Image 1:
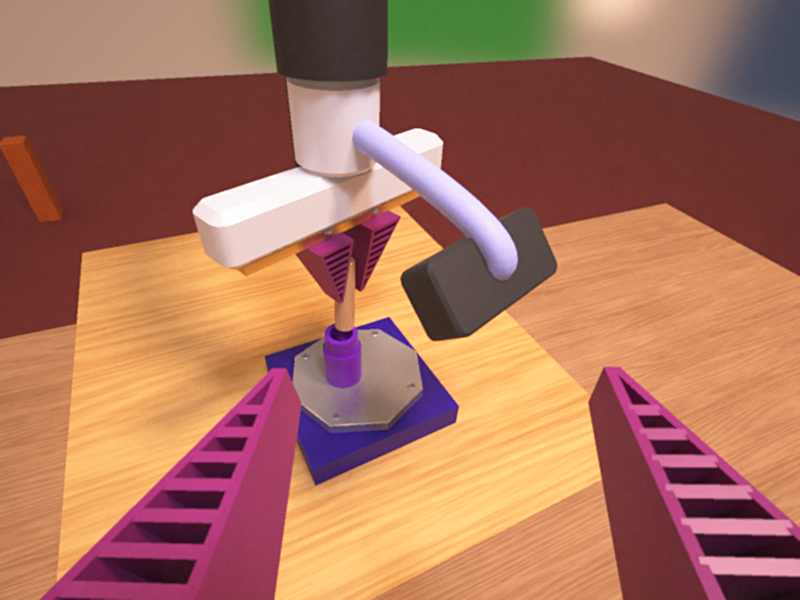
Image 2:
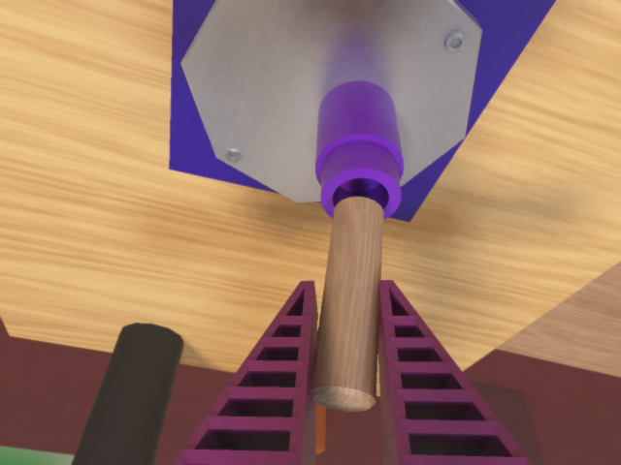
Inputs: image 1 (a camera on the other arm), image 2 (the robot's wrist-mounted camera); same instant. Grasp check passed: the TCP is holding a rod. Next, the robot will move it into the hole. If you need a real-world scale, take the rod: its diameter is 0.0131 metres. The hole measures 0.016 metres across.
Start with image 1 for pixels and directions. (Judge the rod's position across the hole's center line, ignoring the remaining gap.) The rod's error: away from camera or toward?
Toward the camera.
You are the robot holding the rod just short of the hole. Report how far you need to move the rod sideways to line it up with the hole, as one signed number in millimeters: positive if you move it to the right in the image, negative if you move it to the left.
-2.6 mm
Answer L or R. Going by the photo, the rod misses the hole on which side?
R
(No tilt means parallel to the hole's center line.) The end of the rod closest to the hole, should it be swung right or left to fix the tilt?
It should be swung right.
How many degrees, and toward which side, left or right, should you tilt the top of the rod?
2.2 degrees, left
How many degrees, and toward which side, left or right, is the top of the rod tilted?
2.2 degrees, right
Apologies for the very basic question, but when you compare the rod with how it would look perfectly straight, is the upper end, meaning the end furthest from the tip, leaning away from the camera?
Yes
